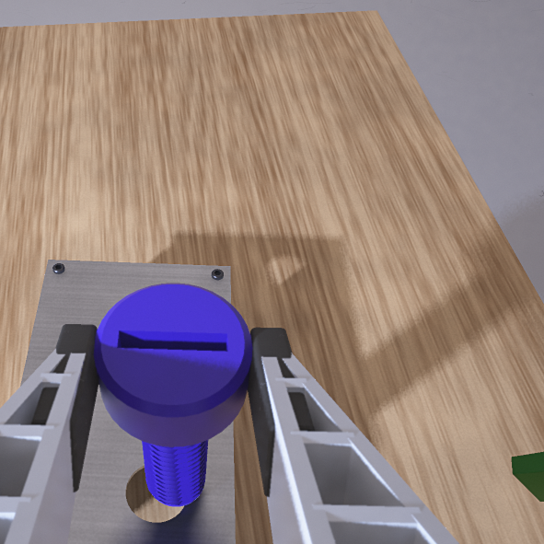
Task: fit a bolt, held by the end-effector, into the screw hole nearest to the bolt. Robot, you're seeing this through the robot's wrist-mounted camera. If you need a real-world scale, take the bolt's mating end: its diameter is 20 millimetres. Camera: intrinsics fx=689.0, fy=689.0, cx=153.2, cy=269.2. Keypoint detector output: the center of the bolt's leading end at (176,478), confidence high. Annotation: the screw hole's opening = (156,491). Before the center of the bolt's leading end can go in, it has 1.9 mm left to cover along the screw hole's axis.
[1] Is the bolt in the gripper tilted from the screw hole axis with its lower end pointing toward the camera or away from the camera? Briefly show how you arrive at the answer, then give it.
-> If it were straight, the bolt would be seen about 25° from end-on
It's seen about 22° from end-on
Its rear end leans 25 - 22 = 3° toward the camera, so its lower end points away from the camera
So: away

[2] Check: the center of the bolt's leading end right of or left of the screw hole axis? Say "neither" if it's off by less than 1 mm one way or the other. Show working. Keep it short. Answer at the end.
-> Lower end at (176,478), screw hole at (156,491)
Gap along the axis ≈ 1.9 mm
Pushed straight in, it lands at (175,481)
Its miss has a component of 19.3 px right
Scale that way ≈ 3.03 px/mm
Offset = 19.3 / 3.03 = 6.4 mm
So: right

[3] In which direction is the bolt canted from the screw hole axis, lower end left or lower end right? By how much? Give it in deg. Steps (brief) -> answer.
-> Lower end at (176,478)
50 mm back along its center line: (174,406)
If it were straight, that would be at (178,398)
The difference has a component of 4.1 px left
At about 3.64 px/mm, that's 4.1 / 3.64 = 1.1 mm
Its rear end leans asin(1.1 / 50) = 1° that way, so its lower end points right
So: 1° right

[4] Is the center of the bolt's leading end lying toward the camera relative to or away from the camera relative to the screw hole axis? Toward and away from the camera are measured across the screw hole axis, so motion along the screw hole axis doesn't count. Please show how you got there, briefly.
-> Lower end at (176,478), screw hole at (156,491)
Gap along the axis ≈ 1.9 mm
Pushed straight in, it lands at (175,481)
Its miss has a component of 10.9 px away from the camera
Scale that way ≈ 2.89 px/mm
Offset = 10.9 / 2.89 = 3.8 mm
So: away
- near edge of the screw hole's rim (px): (156,522)
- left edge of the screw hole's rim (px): (125,491)
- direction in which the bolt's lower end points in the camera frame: [0.04, 0.63, 0.77]
